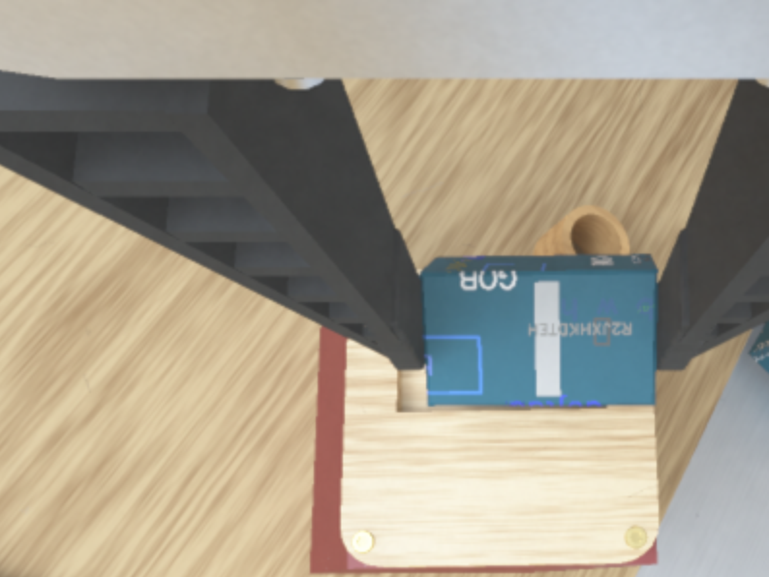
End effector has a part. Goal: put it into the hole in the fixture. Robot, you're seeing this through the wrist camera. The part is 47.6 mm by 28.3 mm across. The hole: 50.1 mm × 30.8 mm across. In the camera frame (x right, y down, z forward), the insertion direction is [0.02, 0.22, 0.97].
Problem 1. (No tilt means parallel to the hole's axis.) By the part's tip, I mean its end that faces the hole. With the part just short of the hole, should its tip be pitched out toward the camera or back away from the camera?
Out toward the camera

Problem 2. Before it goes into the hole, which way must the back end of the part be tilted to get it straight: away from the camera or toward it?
The back end must be tilted 30° away from the camera.

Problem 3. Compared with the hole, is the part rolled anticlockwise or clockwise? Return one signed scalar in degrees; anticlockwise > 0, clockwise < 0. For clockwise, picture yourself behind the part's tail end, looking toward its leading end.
-1

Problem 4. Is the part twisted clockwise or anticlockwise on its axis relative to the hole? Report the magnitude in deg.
1° clockwise

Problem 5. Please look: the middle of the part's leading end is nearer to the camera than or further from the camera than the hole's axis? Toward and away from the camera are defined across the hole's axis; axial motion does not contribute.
further

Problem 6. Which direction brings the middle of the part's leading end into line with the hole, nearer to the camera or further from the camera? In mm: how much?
2 mm nearer

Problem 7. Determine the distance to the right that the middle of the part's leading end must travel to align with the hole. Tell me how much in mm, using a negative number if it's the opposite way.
-11

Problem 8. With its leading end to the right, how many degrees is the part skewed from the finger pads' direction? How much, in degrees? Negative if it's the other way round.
+3

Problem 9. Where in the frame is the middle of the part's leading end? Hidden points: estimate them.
[544, 316]

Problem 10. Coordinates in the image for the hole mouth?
[501, 348]

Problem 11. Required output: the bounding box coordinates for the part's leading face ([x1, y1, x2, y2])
[440, 256, 647, 373]

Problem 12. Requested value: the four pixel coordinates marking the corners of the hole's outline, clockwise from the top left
[399, 289], [603, 285], [607, 408], [396, 412]

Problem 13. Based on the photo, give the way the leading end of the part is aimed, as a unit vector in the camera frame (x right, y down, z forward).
[0.05, -0.30, 0.95]

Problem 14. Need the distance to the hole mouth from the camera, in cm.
21.2 cm

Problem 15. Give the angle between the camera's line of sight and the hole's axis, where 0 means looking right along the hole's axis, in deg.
16

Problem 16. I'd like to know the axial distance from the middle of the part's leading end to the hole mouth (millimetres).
12

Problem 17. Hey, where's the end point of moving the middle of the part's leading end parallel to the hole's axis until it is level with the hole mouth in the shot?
[545, 332]

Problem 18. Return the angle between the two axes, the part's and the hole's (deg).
30
